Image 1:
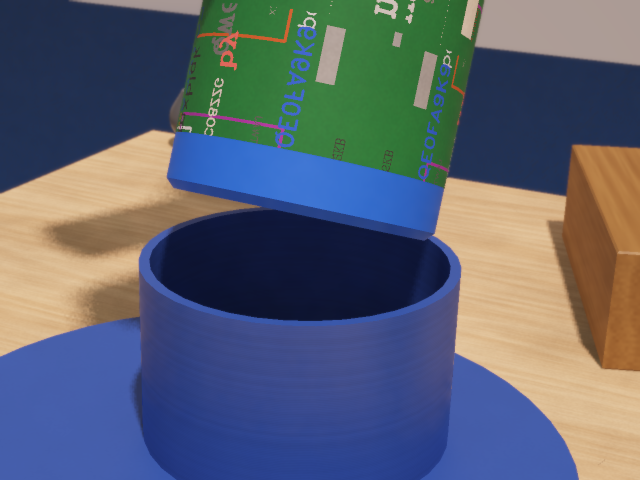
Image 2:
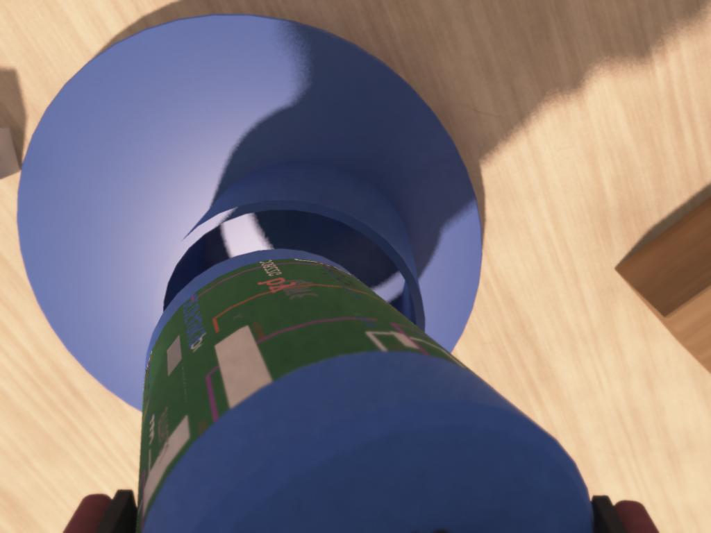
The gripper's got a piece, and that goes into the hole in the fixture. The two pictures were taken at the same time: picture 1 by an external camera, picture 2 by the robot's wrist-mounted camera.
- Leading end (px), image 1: [299, 214]
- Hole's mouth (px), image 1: [300, 258]
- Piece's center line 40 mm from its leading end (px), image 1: [335, 39]
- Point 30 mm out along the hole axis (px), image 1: [303, 133]
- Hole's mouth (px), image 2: [289, 330]
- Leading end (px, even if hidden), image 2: [272, 363]
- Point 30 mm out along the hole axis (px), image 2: [272, 398]
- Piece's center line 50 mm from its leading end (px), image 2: [328, 482]
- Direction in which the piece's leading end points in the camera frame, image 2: [-0.33, -0.25, 0.91]
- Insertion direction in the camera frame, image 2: [0.02, -0.40, 0.92]
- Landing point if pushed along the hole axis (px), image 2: [279, 338]
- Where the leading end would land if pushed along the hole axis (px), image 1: [297, 264]
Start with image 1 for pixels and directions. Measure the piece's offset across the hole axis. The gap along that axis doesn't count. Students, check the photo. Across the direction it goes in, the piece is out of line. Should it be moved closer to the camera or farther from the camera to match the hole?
Farther
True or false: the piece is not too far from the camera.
True
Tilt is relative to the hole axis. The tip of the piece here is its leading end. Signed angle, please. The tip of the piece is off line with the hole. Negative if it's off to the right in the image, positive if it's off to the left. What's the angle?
10.3°
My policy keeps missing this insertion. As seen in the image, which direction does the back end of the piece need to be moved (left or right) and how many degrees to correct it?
Left, 10.3 degrees
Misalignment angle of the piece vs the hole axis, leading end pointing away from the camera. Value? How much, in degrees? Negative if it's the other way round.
-19.3
